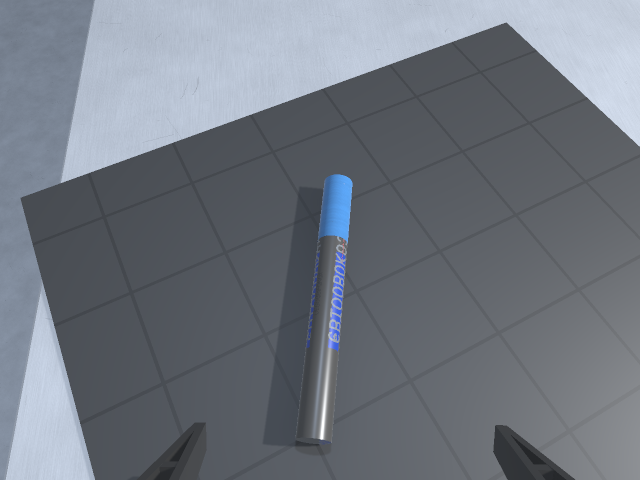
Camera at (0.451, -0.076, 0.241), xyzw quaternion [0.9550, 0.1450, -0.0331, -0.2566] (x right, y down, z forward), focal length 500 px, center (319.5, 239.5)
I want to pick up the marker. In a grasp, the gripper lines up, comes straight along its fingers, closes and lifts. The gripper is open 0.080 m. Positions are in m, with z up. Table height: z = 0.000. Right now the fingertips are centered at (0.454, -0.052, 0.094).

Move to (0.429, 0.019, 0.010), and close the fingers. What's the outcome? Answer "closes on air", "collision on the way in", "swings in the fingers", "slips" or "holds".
holds

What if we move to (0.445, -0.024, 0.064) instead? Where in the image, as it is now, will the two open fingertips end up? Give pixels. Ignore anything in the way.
(231, 362) and (453, 364)

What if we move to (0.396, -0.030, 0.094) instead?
(64, 306) and (318, 309)

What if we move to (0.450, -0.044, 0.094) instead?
(204, 403) and (483, 406)

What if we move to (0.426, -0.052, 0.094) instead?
(115, 404) and (395, 406)

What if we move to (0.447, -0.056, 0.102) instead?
(169, 440) and (476, 442)

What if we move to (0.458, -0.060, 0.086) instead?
(213, 474) and (496, 476)

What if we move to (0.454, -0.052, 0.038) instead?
(233, 459) and (447, 461)
